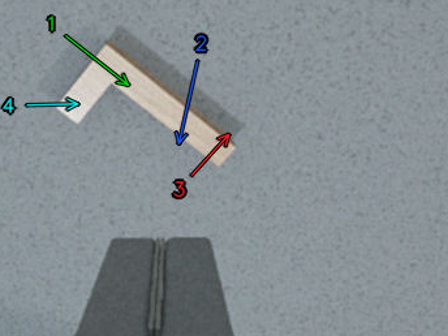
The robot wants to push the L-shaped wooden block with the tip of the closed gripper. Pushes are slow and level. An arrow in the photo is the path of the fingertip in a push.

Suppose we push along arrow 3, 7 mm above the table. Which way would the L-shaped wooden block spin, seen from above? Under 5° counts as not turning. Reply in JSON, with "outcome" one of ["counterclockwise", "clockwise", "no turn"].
{"outcome": "counterclockwise"}
